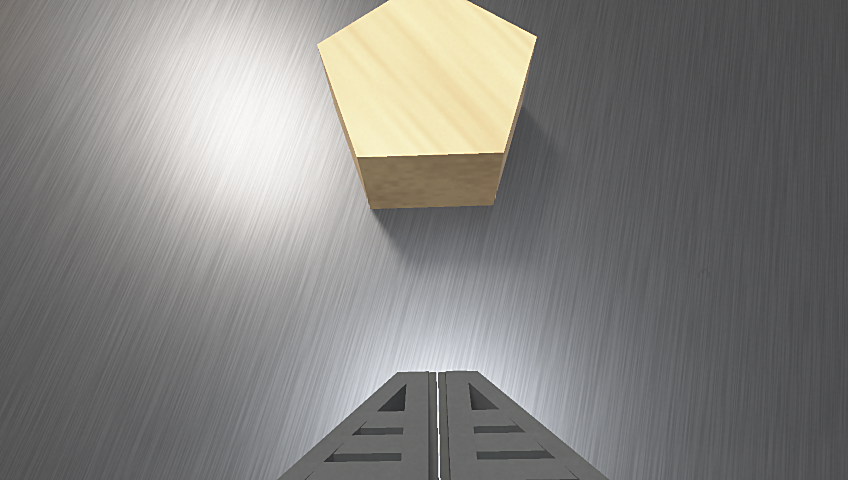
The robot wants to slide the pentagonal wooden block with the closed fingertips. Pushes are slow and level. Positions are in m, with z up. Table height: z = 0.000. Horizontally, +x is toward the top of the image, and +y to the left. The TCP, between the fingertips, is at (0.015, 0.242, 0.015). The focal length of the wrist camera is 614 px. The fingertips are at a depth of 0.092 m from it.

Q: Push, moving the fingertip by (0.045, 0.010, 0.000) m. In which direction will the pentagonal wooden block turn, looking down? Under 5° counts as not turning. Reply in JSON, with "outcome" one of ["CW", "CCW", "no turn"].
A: {"outcome": "CW"}
